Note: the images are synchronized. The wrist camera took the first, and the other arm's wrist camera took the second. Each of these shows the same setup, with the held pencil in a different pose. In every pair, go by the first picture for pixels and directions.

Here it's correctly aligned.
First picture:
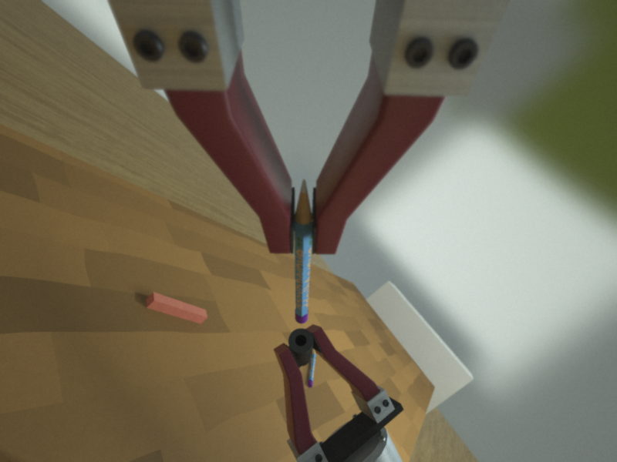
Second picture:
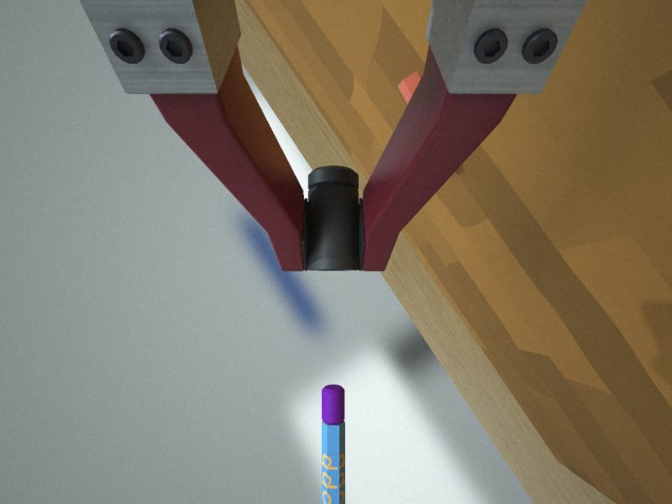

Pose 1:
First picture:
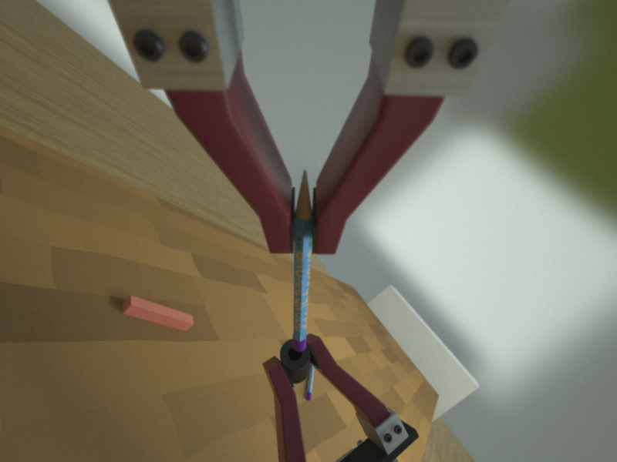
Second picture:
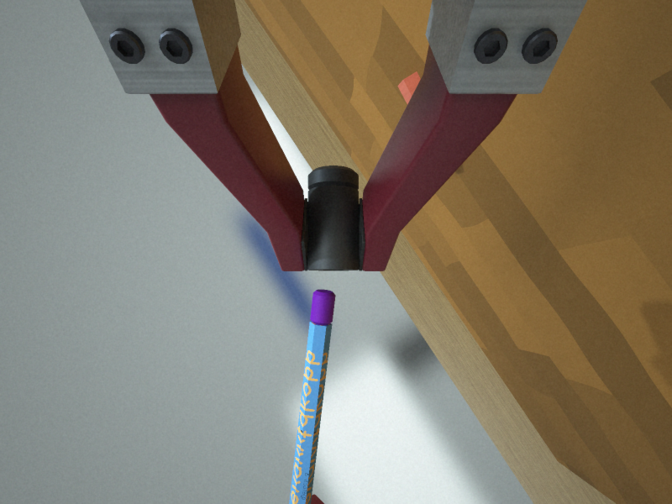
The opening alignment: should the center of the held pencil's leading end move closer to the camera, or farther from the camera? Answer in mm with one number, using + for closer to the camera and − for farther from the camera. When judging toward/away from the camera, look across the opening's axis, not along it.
+1.6
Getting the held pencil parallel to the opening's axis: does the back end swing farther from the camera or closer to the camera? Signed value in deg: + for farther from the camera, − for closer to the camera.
-11
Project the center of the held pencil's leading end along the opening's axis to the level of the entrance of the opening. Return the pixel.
(299, 350)

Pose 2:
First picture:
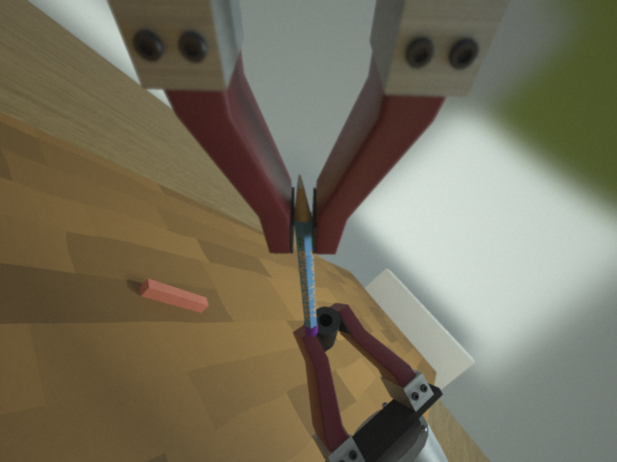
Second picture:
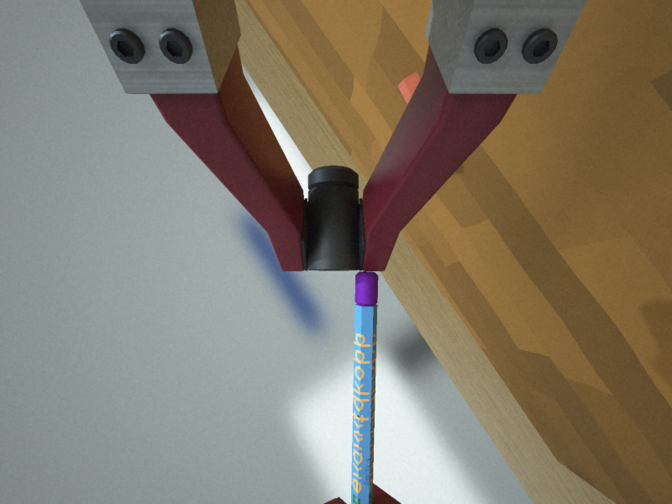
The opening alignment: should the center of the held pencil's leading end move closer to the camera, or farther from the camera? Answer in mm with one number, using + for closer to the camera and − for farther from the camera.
-8.6
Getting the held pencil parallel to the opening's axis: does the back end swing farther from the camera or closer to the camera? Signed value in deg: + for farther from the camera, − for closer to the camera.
-6
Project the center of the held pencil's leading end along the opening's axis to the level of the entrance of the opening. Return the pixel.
(311, 331)

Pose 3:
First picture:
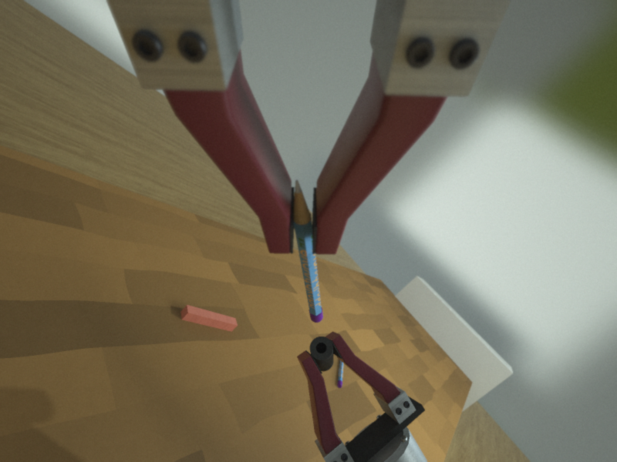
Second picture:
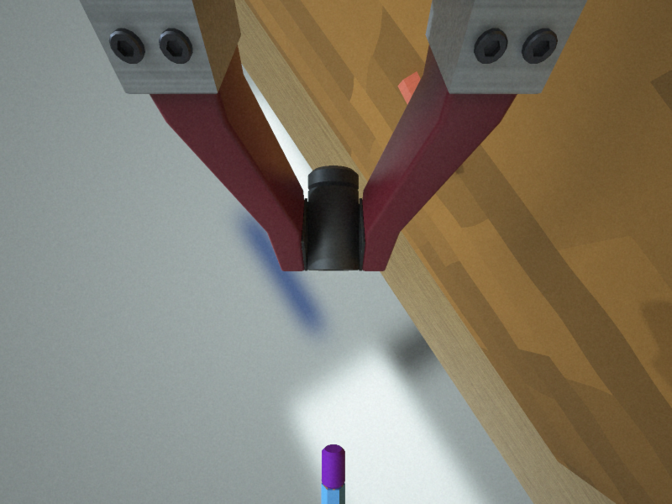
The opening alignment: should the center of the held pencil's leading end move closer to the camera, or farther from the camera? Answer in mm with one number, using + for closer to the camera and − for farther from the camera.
0.0
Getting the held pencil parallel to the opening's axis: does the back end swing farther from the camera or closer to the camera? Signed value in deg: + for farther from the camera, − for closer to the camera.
0
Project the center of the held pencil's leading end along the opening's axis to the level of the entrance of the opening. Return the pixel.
(321, 347)
